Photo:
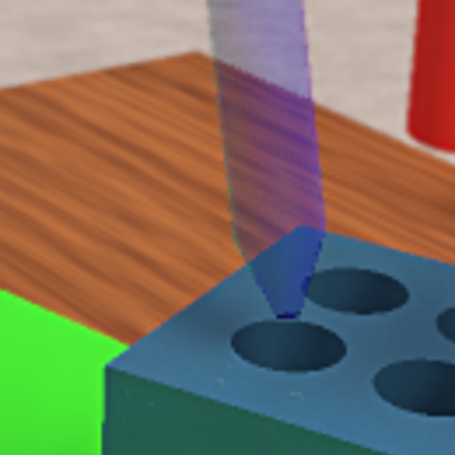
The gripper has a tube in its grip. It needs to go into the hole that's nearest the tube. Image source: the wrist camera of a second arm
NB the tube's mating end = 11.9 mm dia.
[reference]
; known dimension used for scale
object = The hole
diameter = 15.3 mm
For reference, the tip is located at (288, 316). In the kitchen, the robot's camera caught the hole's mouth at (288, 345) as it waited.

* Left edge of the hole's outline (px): (231, 340)
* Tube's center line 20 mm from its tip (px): (271, 162)
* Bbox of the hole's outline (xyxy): [231, 319, 346, 372]
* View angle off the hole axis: 63°
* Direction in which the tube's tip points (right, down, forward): [0.11, 0.98, 0.17]
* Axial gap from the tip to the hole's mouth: 6.4 mm
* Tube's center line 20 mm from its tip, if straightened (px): (298, 171)
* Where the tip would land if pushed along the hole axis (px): (284, 360)

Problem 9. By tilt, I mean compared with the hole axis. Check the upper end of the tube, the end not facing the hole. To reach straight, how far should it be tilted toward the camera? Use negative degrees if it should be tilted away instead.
11°

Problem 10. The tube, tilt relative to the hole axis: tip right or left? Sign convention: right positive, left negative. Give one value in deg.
10

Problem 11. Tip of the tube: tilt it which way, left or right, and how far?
10° to the left

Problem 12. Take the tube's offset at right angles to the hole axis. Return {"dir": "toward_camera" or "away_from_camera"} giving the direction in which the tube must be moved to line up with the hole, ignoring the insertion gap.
{"dir": "away_from_camera"}

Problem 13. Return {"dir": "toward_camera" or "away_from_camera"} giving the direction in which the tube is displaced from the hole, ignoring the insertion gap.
{"dir": "toward_camera"}
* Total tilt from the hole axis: 15°
